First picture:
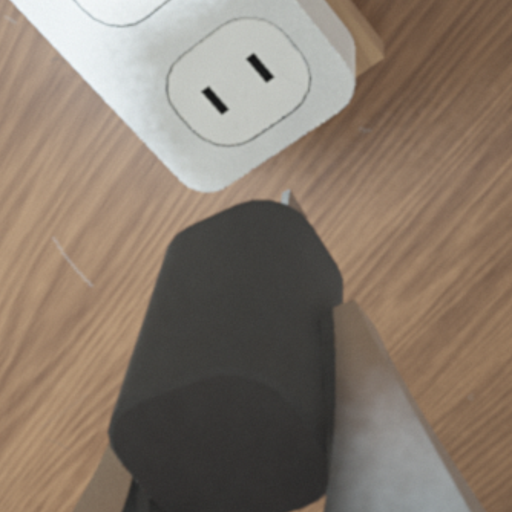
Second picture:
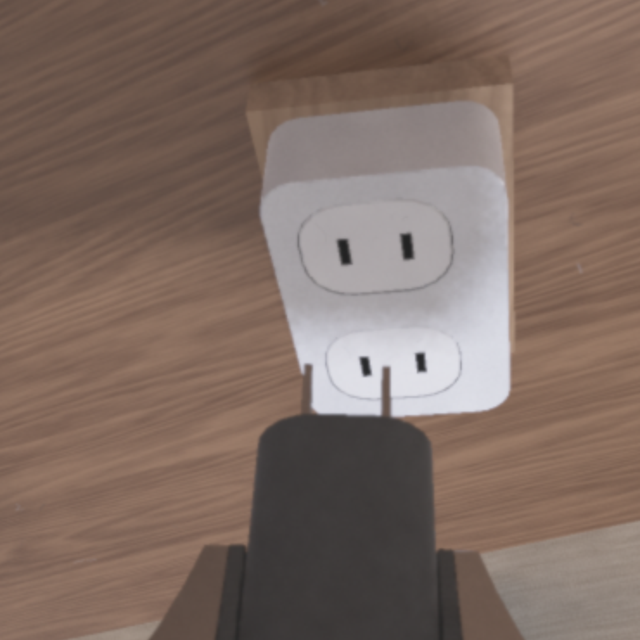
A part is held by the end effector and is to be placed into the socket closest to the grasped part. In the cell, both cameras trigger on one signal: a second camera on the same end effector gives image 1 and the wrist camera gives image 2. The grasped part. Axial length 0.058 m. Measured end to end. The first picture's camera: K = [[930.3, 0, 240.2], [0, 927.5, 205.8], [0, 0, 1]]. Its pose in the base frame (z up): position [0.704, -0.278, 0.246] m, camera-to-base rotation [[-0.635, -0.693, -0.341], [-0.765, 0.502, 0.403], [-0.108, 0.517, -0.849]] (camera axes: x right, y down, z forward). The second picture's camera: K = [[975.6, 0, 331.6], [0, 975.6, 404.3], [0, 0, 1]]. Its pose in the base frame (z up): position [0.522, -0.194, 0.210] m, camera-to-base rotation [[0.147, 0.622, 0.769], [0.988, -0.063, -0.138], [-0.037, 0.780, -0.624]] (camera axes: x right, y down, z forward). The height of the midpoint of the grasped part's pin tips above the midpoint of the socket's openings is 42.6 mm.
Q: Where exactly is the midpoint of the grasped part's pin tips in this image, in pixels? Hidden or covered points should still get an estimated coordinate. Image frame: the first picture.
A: (264, 217)
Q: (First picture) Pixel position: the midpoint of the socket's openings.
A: (237, 84)
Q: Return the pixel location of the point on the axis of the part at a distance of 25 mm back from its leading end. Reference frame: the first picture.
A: (249, 300)
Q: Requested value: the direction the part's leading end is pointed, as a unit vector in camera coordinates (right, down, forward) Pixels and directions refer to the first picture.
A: [0.11, -0.51, 0.85]
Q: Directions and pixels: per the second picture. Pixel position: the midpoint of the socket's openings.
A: (375, 249)
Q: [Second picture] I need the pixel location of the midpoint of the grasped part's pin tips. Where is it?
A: (347, 375)
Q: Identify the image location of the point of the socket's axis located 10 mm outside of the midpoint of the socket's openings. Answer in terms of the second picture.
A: (375, 284)
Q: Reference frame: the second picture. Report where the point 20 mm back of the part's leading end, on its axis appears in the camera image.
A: (344, 476)
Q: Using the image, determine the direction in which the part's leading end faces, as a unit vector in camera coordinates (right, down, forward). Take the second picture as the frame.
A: [0.03, -0.78, 0.62]
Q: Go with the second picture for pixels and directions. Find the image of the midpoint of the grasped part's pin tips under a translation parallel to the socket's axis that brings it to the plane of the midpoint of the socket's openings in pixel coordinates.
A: (353, 207)
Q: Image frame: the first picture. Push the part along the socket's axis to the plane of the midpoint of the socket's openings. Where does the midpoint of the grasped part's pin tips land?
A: (281, 114)
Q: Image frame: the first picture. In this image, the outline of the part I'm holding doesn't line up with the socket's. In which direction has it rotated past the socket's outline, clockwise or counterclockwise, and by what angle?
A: Clockwise, 9°.
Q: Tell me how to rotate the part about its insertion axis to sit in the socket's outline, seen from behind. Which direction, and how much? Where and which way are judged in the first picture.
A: Counterclockwise, 9 degrees
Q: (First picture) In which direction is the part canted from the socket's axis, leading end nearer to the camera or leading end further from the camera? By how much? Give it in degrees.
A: 0°
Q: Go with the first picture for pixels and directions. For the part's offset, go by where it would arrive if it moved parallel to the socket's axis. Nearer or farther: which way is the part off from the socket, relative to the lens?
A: Farther
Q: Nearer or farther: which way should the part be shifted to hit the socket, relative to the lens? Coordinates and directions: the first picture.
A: Nearer
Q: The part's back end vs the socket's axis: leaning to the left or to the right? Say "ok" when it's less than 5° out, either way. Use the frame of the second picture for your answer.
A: ok
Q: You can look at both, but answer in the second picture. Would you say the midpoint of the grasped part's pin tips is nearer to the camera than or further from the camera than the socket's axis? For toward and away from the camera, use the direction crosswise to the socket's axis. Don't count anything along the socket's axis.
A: Nearer
